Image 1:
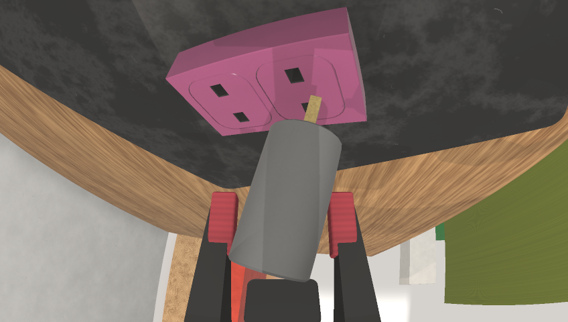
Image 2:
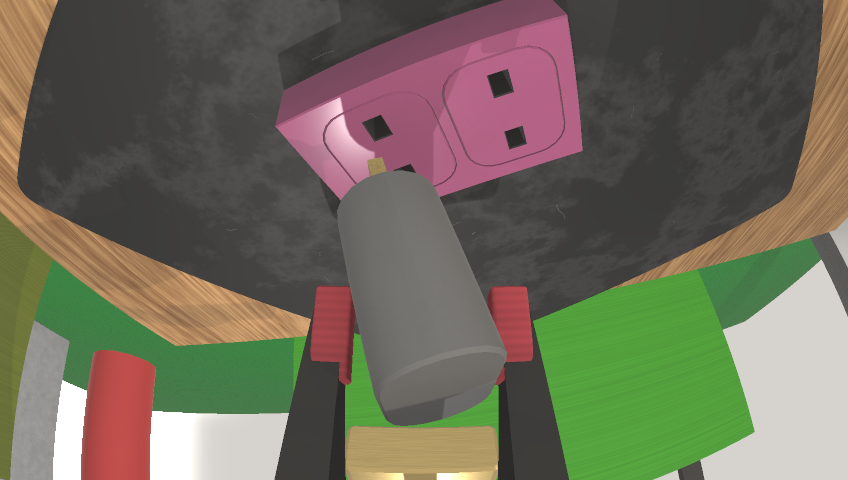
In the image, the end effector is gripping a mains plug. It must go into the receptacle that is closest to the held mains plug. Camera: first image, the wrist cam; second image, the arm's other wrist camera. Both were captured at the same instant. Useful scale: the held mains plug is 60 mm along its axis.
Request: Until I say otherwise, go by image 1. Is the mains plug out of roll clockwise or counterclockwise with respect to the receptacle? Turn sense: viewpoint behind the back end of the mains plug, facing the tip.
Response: Clockwise
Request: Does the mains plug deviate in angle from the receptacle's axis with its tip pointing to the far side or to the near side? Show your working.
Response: If it were straight, the mains plug would be seen about 54° from end-on
It's seen about 59° from end-on
Its back end leans 59 - 54 = 5° to the far side, so its tip points to the near side
Final answer: Near side
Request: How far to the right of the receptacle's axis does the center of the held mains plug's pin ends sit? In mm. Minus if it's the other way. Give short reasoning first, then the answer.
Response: Tip at (313, 115), receptacle at (302, 92)
Gap along the axis ≈ 14.0 mm
Pushed straight in, it lands at (315, 89)
Its miss has a component of 12.1 px right
Scale that way ≈ 2.31 px/mm
Offset = 12.1 / 2.31 = 5.2 mm
Final answer: 5.2
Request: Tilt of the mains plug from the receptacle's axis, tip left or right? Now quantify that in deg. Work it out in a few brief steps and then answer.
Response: Tip at (313, 115)
50 mm back along its center line: (278, 241)
If it were straight, that would be at (302, 244)
The difference has a component of 24.0 px left
At about 3.03 px/mm, that's 24.0 / 3.03 = 7.9 mm
Its back end leans asin(7.9 / 50) = 9° that way, so its tip points right
Final answer: Right, 9°
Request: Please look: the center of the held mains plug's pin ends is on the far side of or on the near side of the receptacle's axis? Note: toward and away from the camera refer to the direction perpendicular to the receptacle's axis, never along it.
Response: Near side
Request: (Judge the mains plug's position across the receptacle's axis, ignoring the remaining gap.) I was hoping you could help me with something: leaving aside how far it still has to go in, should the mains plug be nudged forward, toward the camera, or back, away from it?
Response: back
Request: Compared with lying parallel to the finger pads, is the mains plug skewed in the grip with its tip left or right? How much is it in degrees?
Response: Right, 16°
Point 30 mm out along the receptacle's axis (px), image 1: (296, 153)
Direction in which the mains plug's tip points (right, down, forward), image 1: [0.27, -0.90, 0.33]
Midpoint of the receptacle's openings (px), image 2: (393, 153)
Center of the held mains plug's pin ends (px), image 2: (379, 195)
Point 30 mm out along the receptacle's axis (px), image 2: (401, 232)
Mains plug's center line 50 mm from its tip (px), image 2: (428, 353)
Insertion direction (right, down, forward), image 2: [-0.12, -0.82, 0.55]
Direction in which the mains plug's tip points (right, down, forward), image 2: [-0.27, -0.74, 0.61]
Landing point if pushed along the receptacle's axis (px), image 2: (377, 162)
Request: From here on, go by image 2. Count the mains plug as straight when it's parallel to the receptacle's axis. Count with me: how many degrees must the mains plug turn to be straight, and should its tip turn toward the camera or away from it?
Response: 6 degrees, toward the camera.
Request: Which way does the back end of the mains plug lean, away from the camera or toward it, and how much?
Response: Toward the camera, 6 degrees.
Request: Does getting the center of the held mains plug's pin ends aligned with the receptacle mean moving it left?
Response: No
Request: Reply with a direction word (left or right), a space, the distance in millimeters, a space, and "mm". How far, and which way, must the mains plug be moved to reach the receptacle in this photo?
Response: right 5.1 mm
